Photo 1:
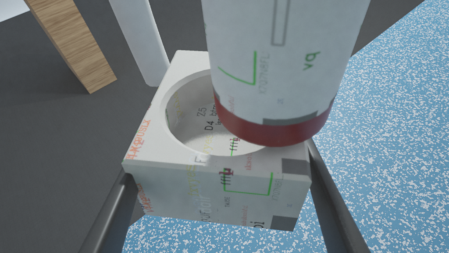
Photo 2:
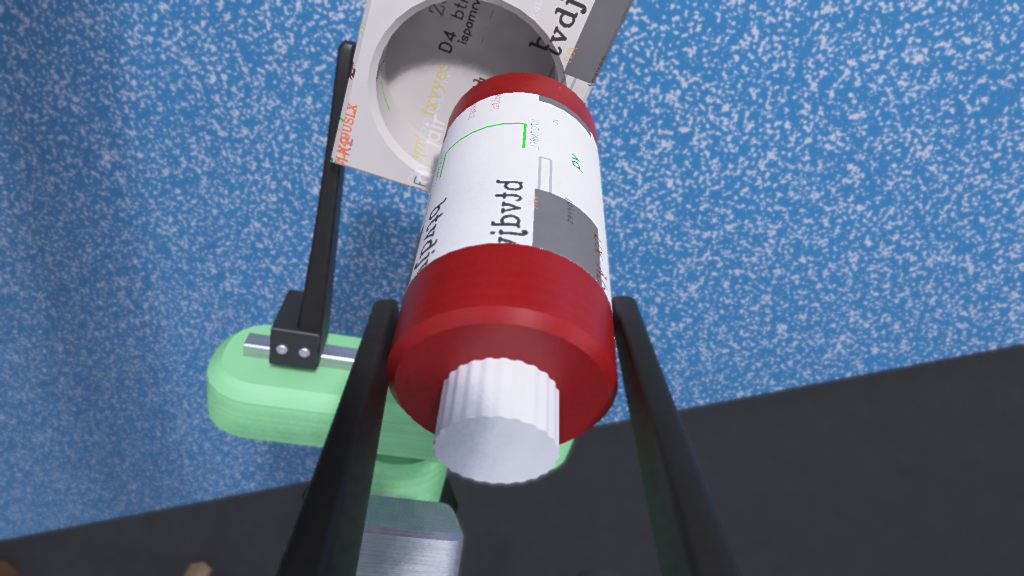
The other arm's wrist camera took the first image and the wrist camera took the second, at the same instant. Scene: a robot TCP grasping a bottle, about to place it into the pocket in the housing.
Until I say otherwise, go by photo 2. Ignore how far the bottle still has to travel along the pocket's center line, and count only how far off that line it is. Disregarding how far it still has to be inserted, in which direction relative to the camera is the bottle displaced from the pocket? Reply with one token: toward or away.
away
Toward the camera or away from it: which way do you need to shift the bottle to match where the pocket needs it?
Toward
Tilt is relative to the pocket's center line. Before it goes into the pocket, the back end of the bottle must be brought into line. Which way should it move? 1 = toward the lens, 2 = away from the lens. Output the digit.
1
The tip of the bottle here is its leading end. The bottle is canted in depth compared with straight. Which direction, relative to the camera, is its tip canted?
Toward the camera
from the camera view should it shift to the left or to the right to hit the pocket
to the left
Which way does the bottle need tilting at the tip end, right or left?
Left
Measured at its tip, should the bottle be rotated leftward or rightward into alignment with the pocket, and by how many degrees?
Leftward, 4°
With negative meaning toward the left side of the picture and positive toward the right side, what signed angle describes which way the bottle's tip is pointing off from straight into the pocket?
+4°
